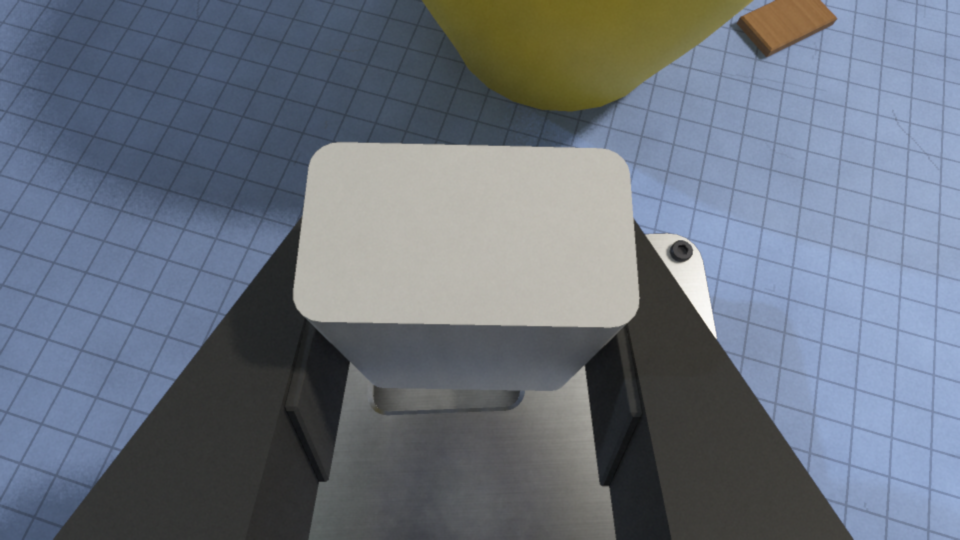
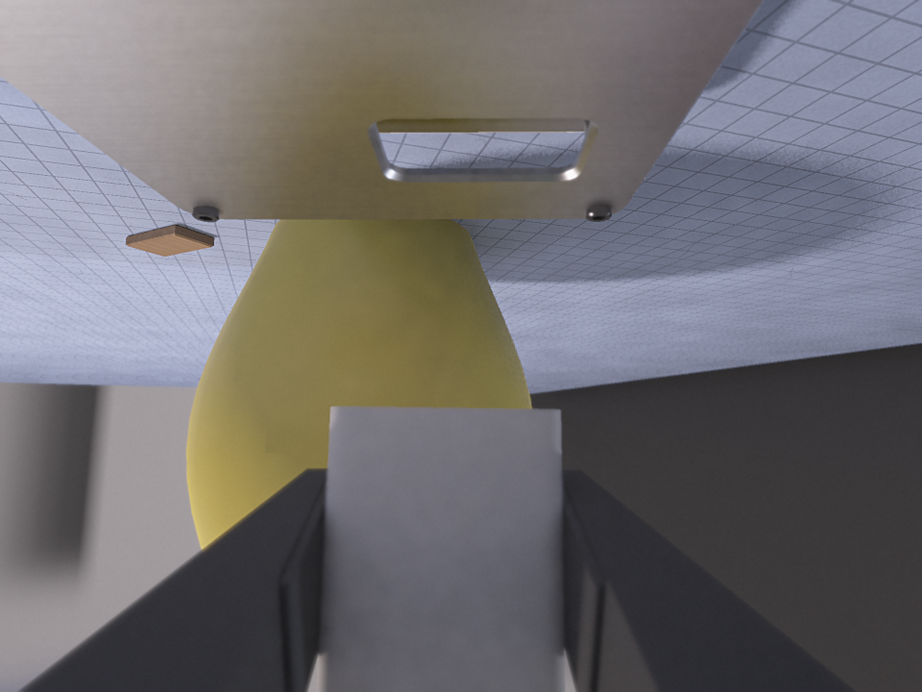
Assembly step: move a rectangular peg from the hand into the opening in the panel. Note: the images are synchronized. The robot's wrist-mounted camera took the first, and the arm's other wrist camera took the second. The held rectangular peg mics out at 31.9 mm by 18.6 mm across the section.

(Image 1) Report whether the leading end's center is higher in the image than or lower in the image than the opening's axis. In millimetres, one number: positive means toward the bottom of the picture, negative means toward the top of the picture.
3
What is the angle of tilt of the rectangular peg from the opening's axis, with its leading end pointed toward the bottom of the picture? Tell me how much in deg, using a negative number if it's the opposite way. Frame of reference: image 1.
-1.0
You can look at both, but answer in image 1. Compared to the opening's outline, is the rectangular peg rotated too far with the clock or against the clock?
with
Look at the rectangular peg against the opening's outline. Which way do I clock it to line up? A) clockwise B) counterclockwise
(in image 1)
B
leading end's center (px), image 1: (468, 331)
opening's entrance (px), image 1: (445, 363)
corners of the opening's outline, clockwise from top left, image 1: (373, 322), (516, 318), (521, 405), (371, 411)
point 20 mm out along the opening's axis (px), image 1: (441, 343)
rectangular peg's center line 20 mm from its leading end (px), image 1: (468, 295)
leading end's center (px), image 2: (446, 411)
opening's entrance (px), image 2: (482, 153)
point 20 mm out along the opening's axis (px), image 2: (481, 269)
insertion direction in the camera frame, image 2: [0.01, -0.99, 0.15]
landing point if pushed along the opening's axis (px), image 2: (449, 143)
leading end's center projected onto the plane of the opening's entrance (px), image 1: (469, 378)
